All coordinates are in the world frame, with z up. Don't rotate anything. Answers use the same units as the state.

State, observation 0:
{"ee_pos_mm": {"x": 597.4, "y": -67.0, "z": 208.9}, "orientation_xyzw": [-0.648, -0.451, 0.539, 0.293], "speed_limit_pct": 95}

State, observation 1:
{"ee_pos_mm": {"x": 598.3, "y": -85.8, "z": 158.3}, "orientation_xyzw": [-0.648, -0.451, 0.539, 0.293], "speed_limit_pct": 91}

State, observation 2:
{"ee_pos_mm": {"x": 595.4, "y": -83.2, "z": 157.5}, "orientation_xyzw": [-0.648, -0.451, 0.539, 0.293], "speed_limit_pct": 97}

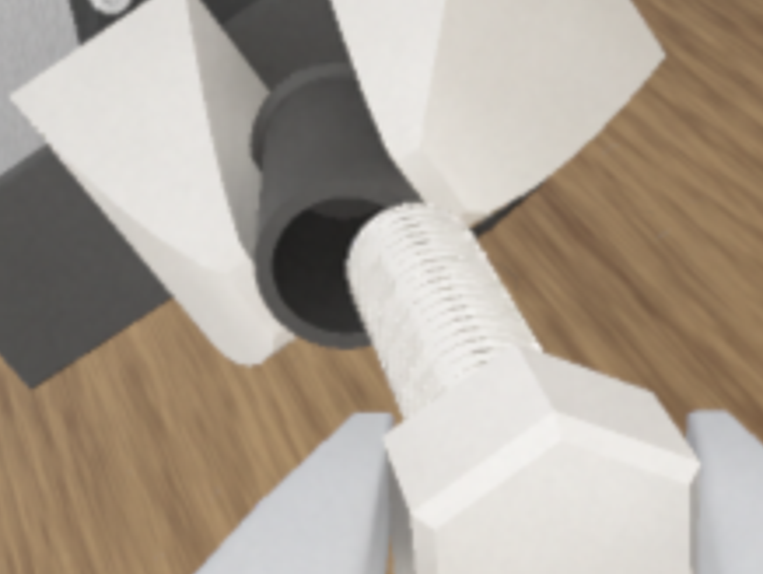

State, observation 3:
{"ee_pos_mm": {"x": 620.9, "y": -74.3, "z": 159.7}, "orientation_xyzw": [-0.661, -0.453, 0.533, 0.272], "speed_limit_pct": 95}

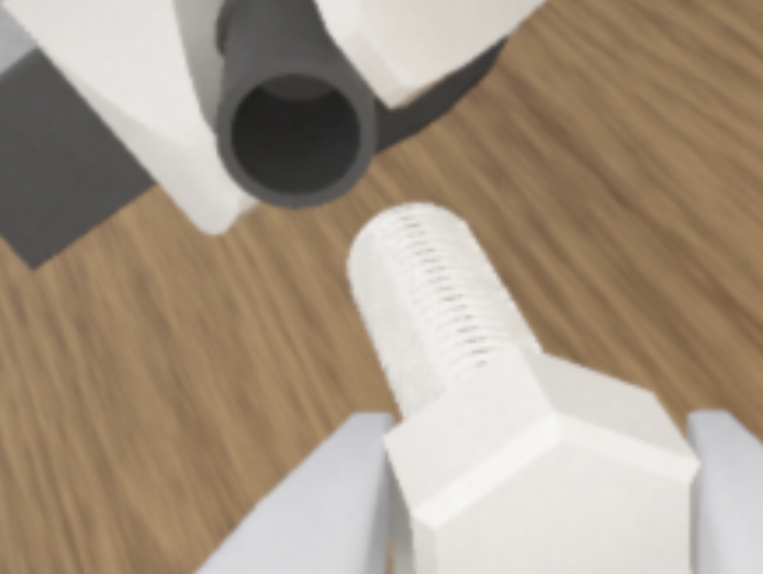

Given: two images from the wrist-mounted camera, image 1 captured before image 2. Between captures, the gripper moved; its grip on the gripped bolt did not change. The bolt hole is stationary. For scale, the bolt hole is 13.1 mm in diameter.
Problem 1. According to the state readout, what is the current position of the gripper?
{"x": 620.9, "y": -74.3, "z": 159.7}
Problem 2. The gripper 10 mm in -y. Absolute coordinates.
{"x": 620.9, "y": -84.3, "z": 159.7}
